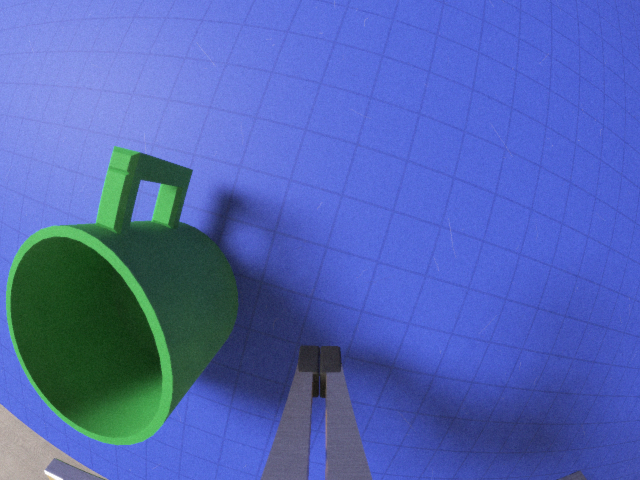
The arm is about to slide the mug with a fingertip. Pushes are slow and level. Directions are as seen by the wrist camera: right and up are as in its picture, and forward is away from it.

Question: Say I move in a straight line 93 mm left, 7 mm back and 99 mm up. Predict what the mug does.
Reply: It slides, and turns counterclockwise by about 30° (seen from above).

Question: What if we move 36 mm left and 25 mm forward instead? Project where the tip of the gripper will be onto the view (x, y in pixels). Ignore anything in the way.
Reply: (250, 338)
